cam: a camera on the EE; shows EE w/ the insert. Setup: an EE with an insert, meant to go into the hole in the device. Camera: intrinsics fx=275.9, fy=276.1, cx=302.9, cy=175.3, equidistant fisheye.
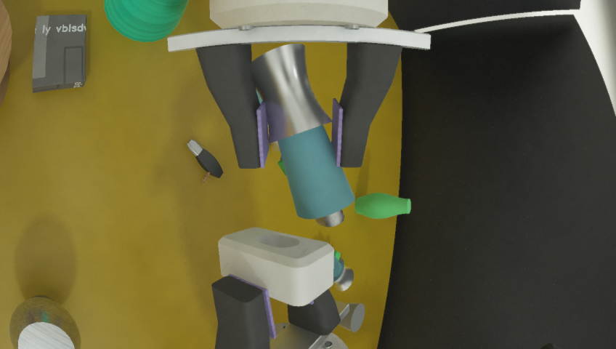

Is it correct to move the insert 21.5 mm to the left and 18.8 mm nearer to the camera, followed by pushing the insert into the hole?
No. Tilt the insert's rear end 19° to the right and 4° further from the camera, pivoting on its tip. Roll it 29° anticlockwise, as seen from its rear end. Then make that move, and push it straight in.
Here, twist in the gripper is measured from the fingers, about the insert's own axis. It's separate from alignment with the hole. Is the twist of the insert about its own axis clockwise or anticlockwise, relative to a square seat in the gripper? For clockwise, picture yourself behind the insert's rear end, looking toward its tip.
Anticlockwise
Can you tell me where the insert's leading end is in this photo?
(330, 221)
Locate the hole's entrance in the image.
(277, 240)
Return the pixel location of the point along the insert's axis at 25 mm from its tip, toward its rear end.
(312, 167)
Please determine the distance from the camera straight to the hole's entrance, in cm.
10.3 cm
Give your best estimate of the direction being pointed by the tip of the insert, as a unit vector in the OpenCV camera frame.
[0.33, 0.93, 0.14]
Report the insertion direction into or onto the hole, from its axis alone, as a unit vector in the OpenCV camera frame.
[0.01, 1.00, 0.09]
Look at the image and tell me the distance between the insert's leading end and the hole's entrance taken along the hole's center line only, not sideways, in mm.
2.1
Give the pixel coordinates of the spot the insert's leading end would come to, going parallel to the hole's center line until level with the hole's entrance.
(330, 226)
